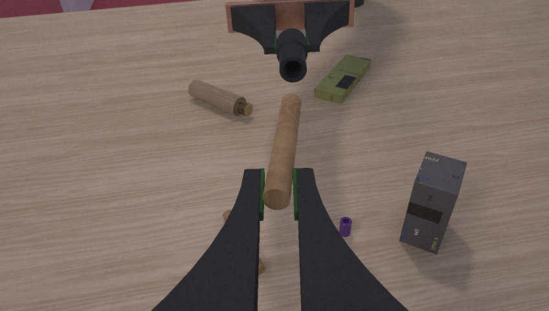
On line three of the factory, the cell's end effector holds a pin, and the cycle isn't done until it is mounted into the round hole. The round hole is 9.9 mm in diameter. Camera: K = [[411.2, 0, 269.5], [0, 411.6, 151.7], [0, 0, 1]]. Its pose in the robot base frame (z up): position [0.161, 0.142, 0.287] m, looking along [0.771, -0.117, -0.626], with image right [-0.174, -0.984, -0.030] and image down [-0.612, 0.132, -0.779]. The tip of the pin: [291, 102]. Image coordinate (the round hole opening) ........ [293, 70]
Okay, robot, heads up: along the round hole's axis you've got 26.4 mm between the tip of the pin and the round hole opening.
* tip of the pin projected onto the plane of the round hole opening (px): [290, 77]
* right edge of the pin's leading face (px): [301, 102]

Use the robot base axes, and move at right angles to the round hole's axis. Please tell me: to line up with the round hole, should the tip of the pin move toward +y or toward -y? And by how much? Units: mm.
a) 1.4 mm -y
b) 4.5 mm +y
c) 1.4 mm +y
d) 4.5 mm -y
a

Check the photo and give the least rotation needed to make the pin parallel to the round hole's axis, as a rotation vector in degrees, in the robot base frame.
[0, -1, 6]

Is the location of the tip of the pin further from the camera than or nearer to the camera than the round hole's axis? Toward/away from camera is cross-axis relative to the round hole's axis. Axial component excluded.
further

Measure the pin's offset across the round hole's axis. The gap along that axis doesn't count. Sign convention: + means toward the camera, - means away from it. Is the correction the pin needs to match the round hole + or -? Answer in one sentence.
The correction is +.

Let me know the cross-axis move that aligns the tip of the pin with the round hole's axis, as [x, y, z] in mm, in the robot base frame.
[-0.1, -1.4, 4.2]

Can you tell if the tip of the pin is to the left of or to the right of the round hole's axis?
left
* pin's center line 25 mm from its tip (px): [286, 131]
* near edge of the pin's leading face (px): [291, 93]
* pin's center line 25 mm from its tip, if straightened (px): [292, 131]
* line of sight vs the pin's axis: 29 degrees
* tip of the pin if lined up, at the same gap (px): [294, 94]
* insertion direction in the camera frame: [0.02, -0.59, 0.81]

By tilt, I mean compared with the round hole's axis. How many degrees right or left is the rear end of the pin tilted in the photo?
6° left.

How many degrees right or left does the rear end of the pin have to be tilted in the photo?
6° right.

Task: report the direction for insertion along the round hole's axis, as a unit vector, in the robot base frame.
[0.98, -0.19, -0.04]
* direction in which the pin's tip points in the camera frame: [0.12, -0.58, 0.81]
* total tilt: 6 degrees
